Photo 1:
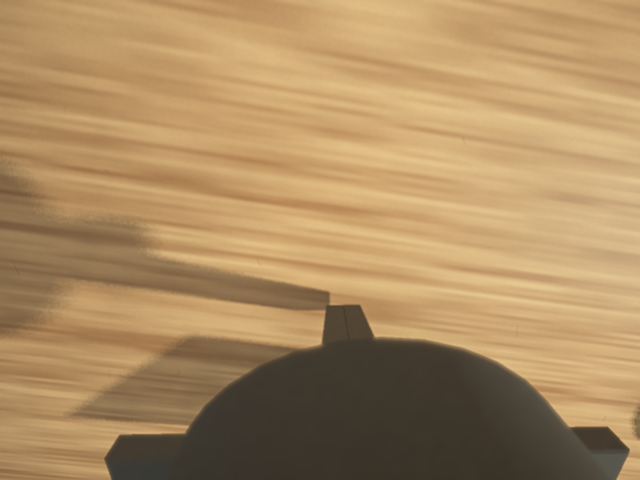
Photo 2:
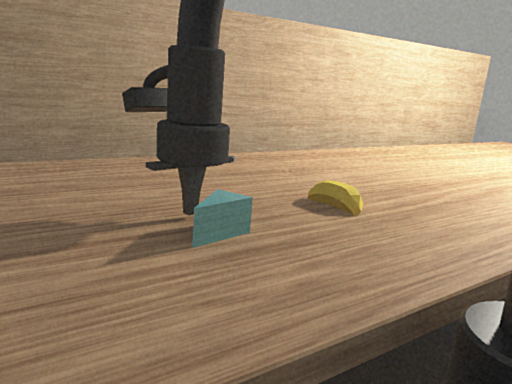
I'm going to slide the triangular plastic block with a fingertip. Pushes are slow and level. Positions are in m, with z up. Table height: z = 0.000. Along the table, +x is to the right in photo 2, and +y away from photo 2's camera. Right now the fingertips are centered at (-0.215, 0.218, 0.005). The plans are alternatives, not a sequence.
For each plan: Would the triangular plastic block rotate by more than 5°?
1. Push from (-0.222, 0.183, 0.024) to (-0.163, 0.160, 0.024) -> Yes
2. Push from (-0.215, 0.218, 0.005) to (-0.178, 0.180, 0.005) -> Yes
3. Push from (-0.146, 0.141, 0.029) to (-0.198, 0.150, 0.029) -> Yes
